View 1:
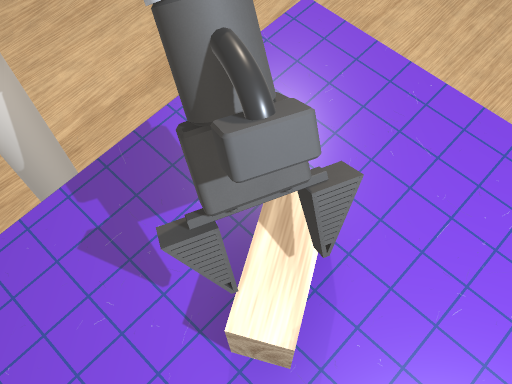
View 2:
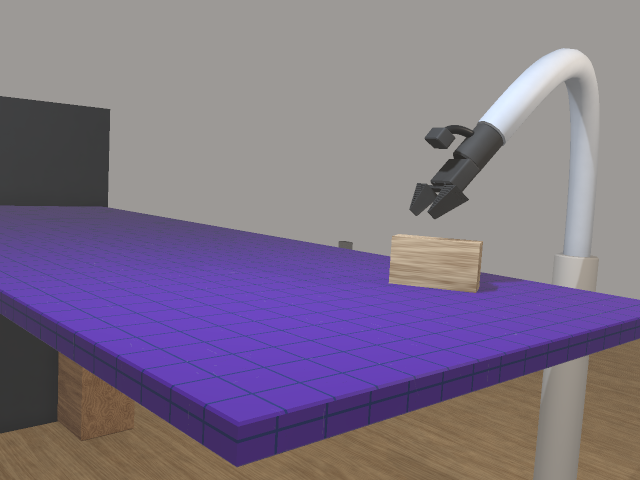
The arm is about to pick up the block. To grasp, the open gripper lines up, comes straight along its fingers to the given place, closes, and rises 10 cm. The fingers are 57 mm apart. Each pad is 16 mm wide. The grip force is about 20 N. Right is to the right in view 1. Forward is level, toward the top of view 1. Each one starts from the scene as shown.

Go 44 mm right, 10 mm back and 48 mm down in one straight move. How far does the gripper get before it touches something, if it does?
About 43 mm

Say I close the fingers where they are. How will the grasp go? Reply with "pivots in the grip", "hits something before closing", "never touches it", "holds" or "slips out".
never touches it

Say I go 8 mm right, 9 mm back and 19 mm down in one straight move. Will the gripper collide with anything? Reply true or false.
false
